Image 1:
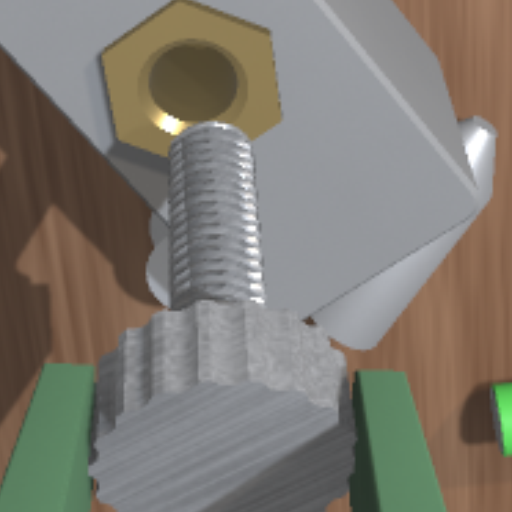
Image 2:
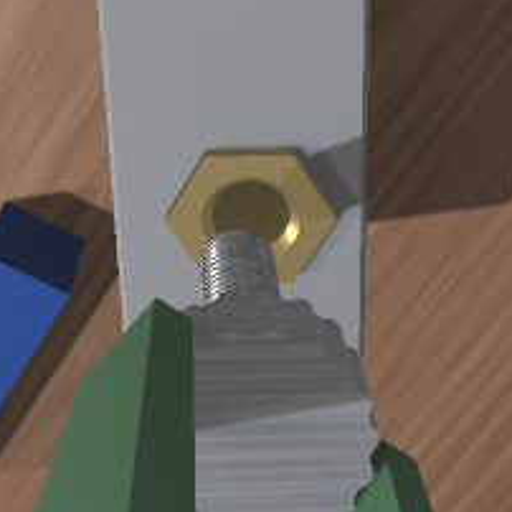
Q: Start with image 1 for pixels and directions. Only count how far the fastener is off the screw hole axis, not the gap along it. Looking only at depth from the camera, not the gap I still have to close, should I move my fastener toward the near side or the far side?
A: Toward the near side.

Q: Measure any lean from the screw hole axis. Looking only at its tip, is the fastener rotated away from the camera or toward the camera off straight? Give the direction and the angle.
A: Toward the camera, 11°

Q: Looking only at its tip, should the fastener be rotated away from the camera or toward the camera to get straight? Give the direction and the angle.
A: Away from the camera, 11°

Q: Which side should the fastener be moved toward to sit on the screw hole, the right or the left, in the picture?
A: left

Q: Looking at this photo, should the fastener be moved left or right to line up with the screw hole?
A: It should be moved left.

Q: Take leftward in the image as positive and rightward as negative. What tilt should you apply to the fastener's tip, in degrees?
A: -4°
